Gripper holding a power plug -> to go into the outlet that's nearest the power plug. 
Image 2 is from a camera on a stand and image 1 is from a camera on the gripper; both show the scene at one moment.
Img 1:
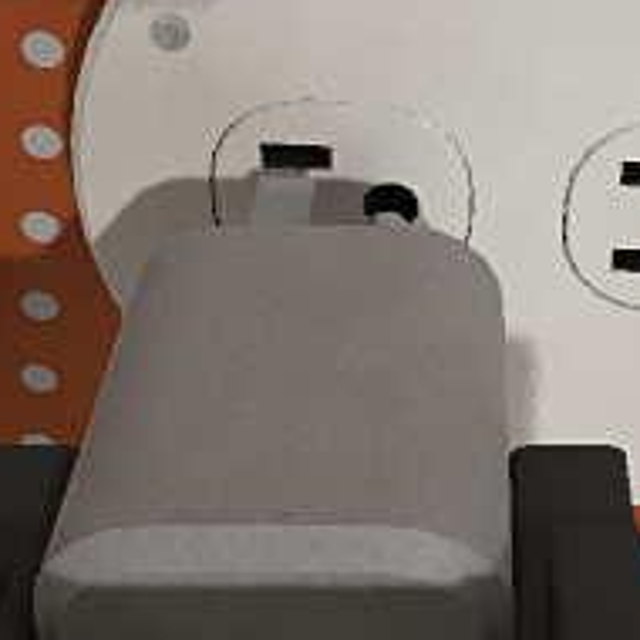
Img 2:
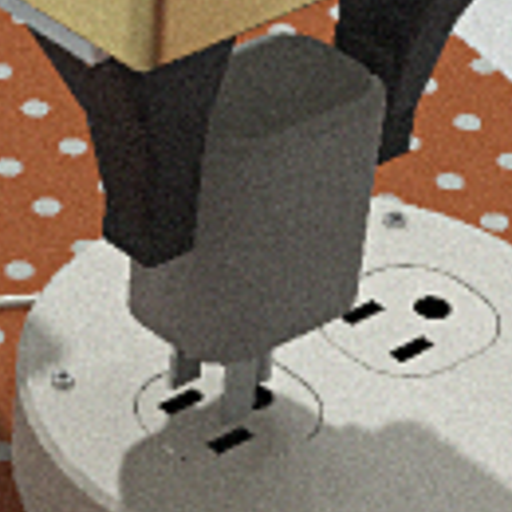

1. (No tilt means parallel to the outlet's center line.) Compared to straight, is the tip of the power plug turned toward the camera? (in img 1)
No

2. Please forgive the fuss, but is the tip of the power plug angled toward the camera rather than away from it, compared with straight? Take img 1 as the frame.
No

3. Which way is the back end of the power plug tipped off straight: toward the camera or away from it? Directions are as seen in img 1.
The back end is tipped toward the camera.

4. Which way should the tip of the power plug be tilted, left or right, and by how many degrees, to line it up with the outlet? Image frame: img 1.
Right, 2 degrees

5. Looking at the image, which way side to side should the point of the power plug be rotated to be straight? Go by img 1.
Right

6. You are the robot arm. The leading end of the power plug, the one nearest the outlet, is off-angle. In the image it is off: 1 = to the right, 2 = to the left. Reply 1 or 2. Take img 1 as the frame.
2
